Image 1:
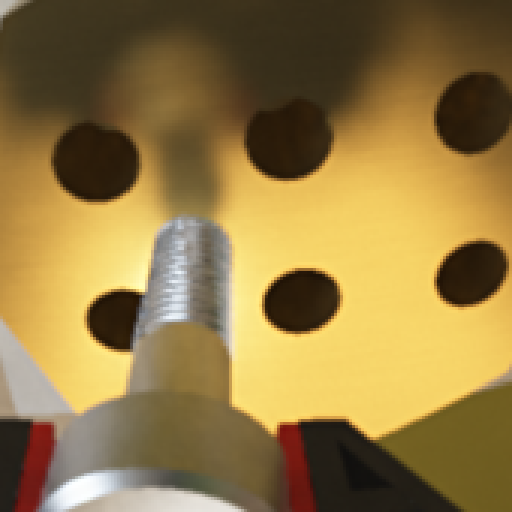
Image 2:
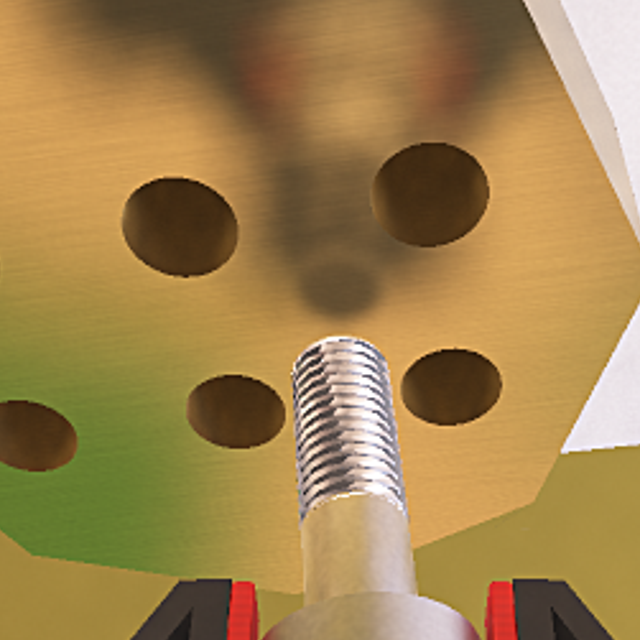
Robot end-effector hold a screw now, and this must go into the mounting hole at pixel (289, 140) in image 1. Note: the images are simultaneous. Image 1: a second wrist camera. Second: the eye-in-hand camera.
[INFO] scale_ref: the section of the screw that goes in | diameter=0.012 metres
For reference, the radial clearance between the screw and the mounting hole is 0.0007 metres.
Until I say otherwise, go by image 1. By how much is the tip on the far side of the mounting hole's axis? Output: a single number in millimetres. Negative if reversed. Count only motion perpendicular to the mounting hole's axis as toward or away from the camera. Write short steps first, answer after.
Image 1: tip at [192, 248], mounting hole at [289, 140]
Image 2: tip at [339, 371], mounting hole at [235, 413]
Let g be the gap along the axis, d the offset away from image 1's camera, and s the offset to the right in image 1
s ≈ -16.3 mm
In image 1 it looks 10.4 mm out along the axis: 0.4 g + 0.9 d + 0.16 s = 10.4
In image 2 it looks -6.0 mm out along the axis: 0.68 g - 0.69 d + 0.23 s = -6.0
Solving: g = 7.8 mm, d = 11.0 mm
=> 11.0
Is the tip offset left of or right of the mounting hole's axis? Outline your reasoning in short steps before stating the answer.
Tip at [192, 248], mounting hole at [289, 140]
Gap along the axis ≈ 7.8 mm
Pushed straight in, it lands at [192, 223]
Its miss has a component of 109.2 px left
Scale that way ≈ 6.69 px/mm
Offset = 109.2 / 6.69 = 16.3 mm
=> left
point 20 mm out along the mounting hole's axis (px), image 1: [309, 200]
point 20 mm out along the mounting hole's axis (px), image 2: [227, 524]
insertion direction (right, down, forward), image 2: [-0.02, -0.79, 0.61]
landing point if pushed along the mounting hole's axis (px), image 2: [339, 330]
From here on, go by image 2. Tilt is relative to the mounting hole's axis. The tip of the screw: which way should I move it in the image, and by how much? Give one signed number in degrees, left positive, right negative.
-3°
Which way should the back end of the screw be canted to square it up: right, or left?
It should be canted left.
